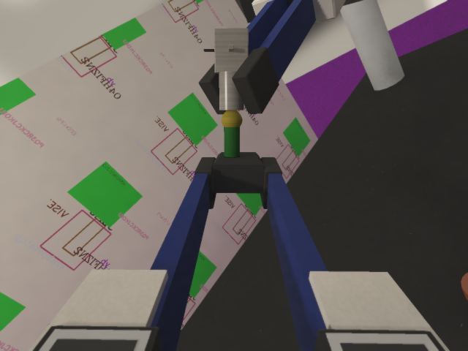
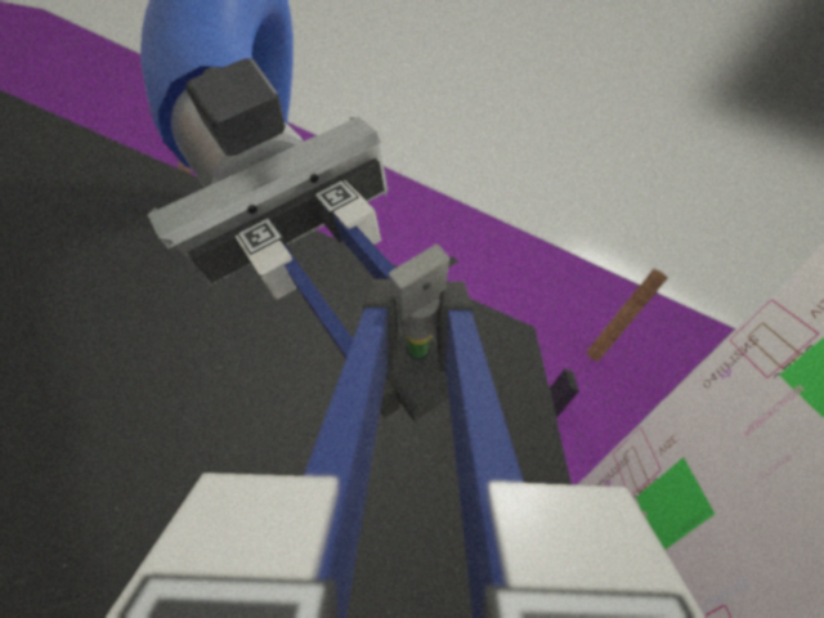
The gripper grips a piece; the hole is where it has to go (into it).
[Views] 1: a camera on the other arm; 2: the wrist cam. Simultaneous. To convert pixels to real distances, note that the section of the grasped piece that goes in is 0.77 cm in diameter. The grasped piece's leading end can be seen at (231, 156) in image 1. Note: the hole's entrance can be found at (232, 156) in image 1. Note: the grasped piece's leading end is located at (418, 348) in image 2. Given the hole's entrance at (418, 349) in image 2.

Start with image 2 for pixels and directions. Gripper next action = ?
It's lined up and straight, so guide it straight in.
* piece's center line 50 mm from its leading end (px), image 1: (231, 45)
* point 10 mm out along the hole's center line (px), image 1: (232, 136)
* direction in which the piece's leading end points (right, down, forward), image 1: [0.00, 0.97, 0.25]
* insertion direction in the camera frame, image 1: [0.00, 0.97, 0.24]
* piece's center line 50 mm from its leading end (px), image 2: (419, 278)
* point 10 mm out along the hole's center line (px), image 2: (418, 338)
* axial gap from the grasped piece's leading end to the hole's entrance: 0.2 mm
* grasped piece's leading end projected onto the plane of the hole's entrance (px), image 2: (418, 348)
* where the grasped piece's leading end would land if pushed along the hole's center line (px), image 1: (231, 156)
